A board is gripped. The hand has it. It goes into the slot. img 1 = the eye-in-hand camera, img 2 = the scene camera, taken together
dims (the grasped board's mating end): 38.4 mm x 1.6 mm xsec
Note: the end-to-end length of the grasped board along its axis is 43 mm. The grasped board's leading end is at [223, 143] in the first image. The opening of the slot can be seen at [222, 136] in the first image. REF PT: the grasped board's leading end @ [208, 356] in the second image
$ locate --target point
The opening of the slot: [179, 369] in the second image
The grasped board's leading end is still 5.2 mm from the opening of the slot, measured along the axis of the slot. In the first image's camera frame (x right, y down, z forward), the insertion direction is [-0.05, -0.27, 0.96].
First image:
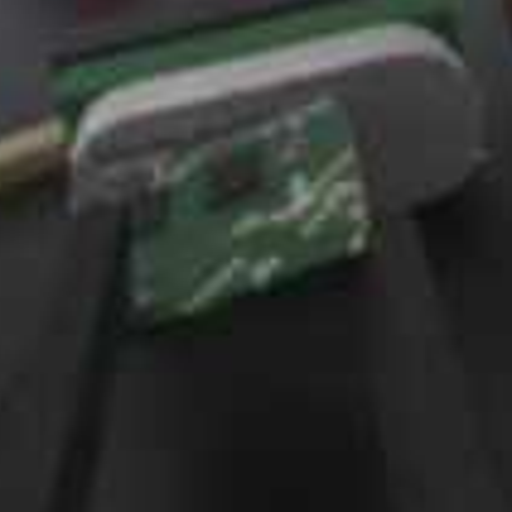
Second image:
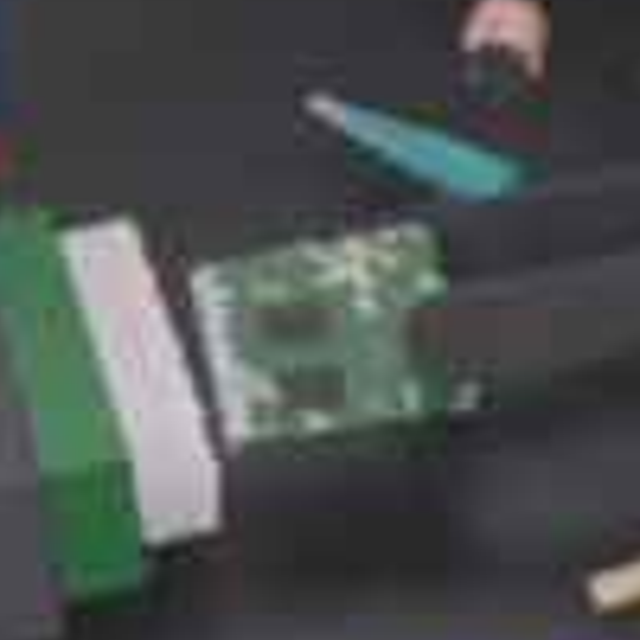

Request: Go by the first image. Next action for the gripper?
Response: Swing the board's rear end 4° to the right, pivoting on its leading end. Roll it 11° clockwise, as seen from its rear end. Shift the board 1.2 mm away from the viewer. Then guide it straight in.
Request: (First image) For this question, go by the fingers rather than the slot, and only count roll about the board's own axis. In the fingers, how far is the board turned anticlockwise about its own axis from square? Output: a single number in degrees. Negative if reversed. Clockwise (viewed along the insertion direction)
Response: +25
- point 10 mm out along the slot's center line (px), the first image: [225, 163]
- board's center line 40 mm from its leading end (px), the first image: [212, 295]
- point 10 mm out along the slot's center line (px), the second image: [236, 356]
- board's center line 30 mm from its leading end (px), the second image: [379, 326]
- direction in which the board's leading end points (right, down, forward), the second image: [-0.99, 0.17, -0.02]
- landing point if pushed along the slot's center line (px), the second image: [178, 363]
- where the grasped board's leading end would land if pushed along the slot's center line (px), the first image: [221, 129]
